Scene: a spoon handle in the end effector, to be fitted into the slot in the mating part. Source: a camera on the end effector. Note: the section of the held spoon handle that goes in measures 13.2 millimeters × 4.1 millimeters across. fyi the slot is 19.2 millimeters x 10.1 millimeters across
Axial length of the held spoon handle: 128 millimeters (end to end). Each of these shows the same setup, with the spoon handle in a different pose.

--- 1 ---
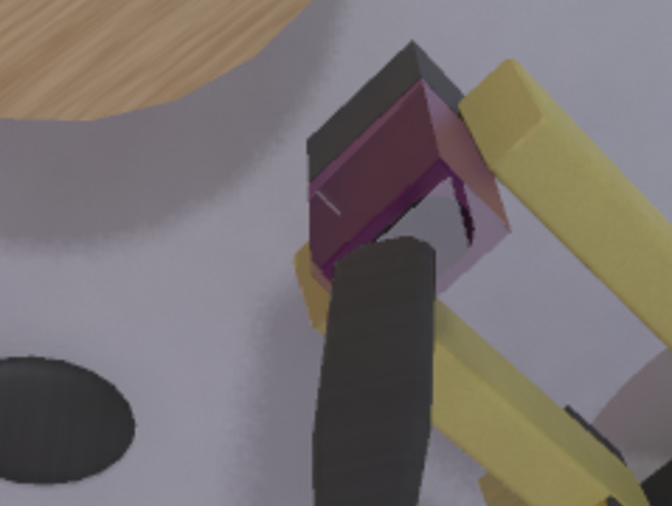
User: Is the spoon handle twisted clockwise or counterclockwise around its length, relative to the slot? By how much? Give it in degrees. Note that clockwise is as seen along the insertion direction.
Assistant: Clockwise, 28°
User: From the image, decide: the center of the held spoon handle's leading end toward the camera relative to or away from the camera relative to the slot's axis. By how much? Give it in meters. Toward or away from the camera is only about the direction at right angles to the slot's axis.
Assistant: Toward, 0.0045 m
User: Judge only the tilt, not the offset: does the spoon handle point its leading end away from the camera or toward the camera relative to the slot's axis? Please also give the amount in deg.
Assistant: Toward, 5°
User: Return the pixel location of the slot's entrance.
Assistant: (410, 254)
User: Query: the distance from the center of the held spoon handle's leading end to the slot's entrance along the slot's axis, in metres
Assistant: 0.0078 m

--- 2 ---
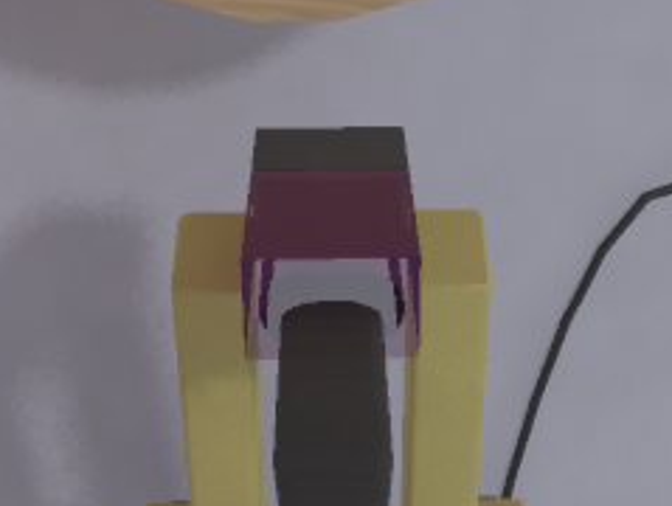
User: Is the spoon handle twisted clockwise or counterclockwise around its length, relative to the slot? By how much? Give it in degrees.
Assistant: 0°
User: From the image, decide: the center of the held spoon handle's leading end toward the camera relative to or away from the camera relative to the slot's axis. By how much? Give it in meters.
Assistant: 0.0000 m
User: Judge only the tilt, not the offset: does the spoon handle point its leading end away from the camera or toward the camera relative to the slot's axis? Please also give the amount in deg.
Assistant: 0°
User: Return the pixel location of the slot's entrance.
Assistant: (331, 309)
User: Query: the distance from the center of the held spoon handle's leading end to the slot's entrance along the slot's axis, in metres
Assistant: 0.0002 m

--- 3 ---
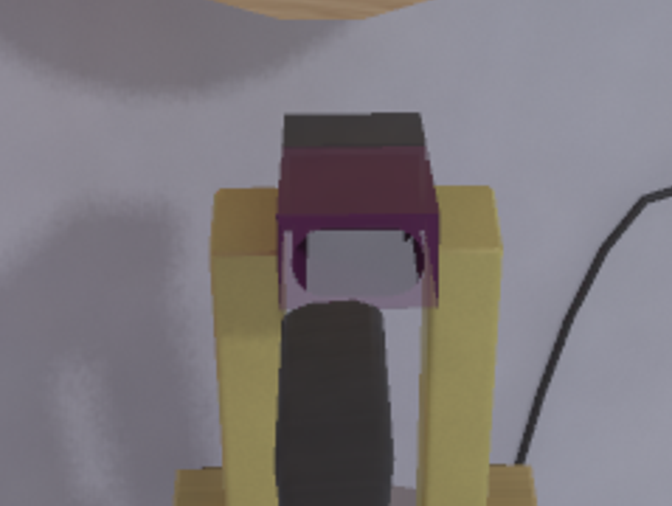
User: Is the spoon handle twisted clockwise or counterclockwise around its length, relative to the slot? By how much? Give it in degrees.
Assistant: Counterclockwise, 4°
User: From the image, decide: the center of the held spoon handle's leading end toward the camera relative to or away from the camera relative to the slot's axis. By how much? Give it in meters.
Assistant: Toward, 0.0020 m
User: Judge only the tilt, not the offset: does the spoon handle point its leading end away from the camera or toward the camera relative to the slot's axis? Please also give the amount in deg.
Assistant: Toward, 2°
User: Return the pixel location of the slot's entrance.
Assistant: (358, 263)
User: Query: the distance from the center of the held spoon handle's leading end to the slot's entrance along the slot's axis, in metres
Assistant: 0.0244 m

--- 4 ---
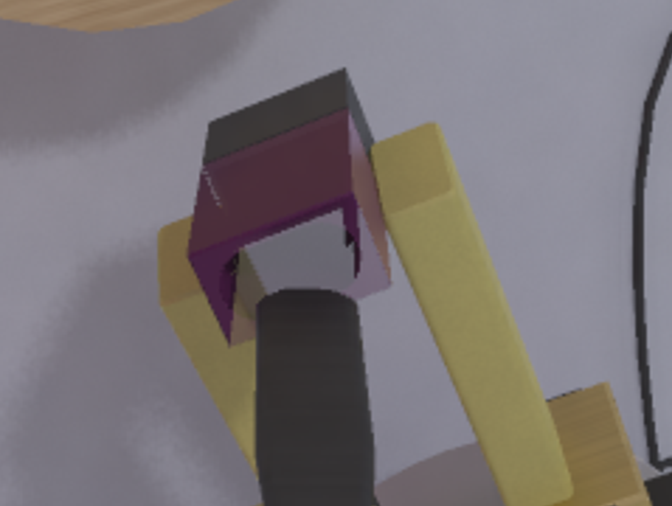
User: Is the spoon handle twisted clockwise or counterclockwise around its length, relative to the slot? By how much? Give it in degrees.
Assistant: Clockwise, 23°
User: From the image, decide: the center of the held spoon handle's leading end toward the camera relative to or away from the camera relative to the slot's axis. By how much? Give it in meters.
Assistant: Away, 0.0025 m
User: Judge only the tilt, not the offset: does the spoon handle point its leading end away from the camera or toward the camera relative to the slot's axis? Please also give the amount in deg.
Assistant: Toward, 1°
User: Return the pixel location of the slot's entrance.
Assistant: (289, 272)
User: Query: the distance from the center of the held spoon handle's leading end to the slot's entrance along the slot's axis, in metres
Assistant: 0.0024 m

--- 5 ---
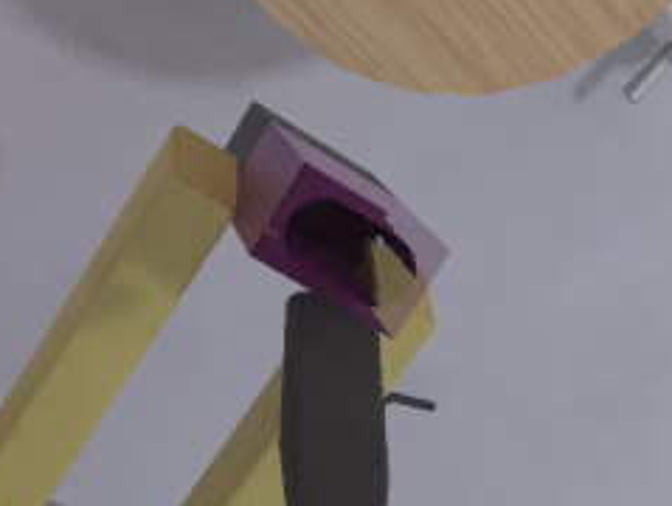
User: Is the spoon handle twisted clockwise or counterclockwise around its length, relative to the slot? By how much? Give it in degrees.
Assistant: Counterclockwise, 4°
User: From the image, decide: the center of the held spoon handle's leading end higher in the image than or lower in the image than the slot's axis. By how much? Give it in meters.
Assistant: Lower, 0.0062 m
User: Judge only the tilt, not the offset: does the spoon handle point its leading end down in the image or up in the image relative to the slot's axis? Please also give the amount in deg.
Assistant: Up, 8°
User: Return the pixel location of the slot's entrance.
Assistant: (351, 253)
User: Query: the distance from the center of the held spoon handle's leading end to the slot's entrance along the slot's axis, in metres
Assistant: 0.0054 m

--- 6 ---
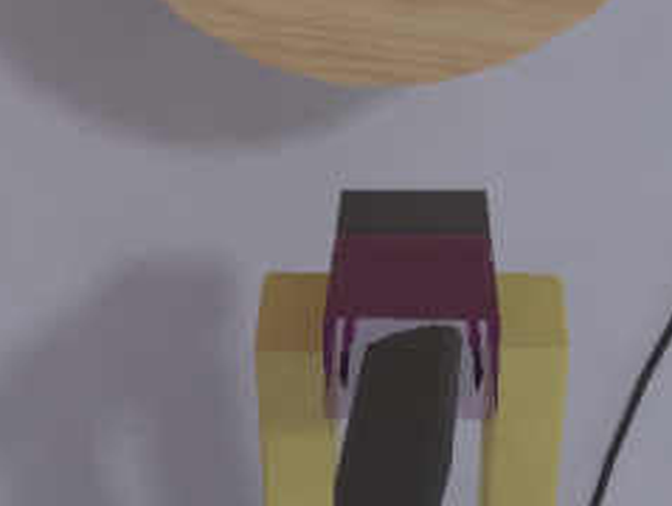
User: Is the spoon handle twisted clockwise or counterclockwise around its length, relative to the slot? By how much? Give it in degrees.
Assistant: Counterclockwise, 16°
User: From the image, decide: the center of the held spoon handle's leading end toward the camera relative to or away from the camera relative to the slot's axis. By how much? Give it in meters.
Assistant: Toward, 0.0051 m
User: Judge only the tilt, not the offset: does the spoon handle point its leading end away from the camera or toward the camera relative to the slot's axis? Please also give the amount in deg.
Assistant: Away, 1°
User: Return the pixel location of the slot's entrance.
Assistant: (411, 372)
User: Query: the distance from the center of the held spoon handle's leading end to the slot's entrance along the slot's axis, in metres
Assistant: 0.0003 m

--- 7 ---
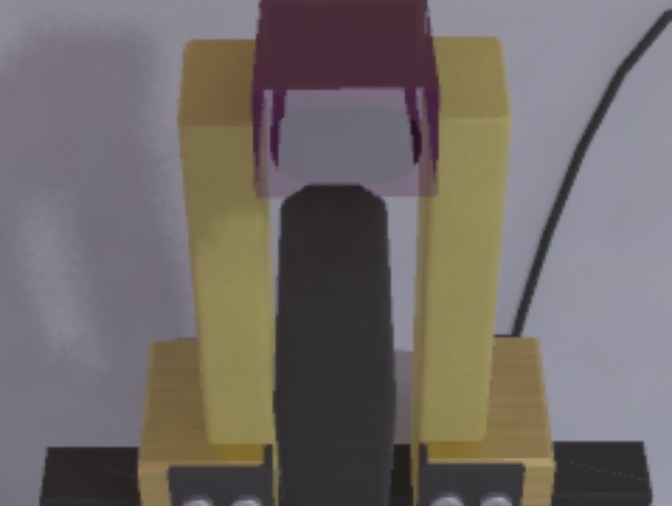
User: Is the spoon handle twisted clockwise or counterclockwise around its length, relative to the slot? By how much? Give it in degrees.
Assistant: 0°
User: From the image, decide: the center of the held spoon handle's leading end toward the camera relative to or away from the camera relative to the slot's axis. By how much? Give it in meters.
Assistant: Away, 0.0041 m
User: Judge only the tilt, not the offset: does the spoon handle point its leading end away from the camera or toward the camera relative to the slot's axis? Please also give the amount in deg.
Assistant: Toward, 6°
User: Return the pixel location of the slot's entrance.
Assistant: (345, 146)
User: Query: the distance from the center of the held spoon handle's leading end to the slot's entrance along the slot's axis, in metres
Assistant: 0.0048 m

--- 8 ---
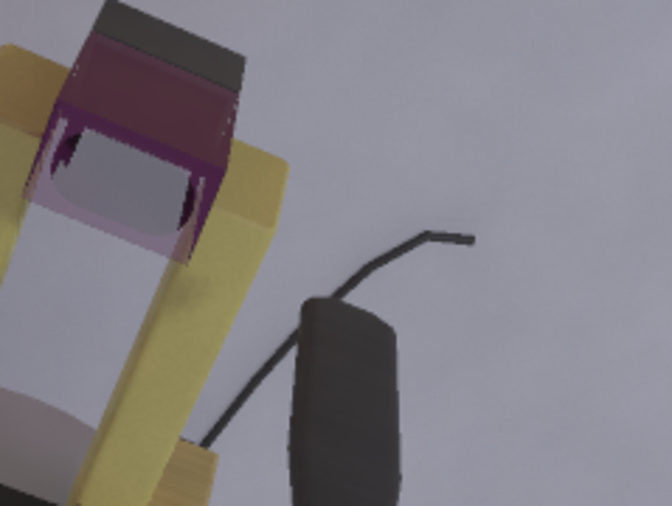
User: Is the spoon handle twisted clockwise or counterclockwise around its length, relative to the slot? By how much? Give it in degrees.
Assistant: Counterclockwise, 1°
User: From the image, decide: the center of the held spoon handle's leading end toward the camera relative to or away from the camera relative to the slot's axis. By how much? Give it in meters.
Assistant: Away, 0.0104 m
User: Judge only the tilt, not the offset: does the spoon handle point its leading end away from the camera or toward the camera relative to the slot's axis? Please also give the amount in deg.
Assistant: 0°
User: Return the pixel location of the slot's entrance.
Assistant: (123, 185)
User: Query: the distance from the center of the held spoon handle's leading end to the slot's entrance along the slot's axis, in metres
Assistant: 0.0061 m
